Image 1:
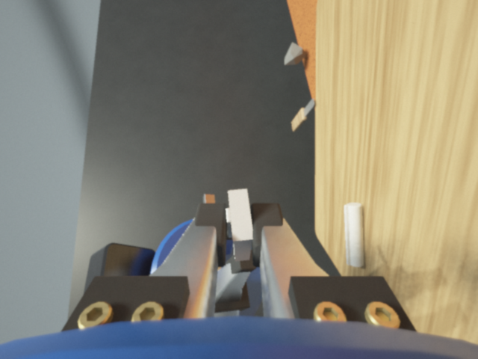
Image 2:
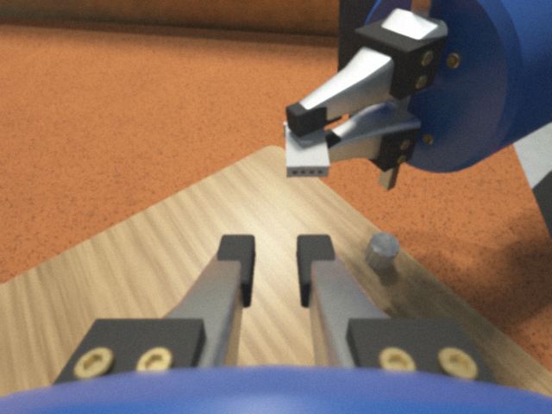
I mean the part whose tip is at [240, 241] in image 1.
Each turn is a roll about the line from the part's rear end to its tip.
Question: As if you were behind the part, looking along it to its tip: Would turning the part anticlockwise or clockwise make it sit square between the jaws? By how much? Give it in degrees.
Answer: clockwise, 6.1°

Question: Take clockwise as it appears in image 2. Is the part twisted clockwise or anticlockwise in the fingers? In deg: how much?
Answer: clockwise, 6.1°
